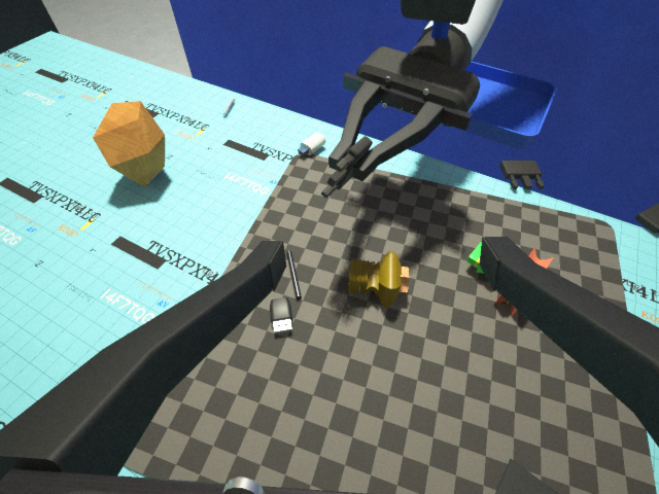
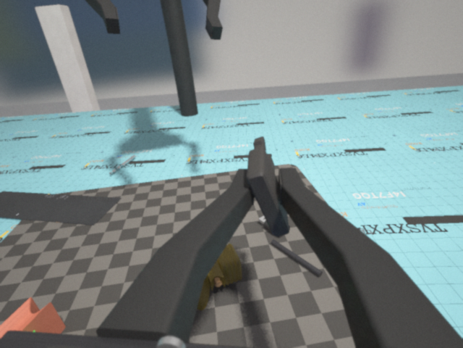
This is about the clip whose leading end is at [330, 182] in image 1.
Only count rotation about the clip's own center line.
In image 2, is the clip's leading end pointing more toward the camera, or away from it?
away
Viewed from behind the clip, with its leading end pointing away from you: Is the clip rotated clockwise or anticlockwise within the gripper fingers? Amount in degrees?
18.2 degrees anticlockwise
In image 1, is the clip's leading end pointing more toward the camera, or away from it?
toward
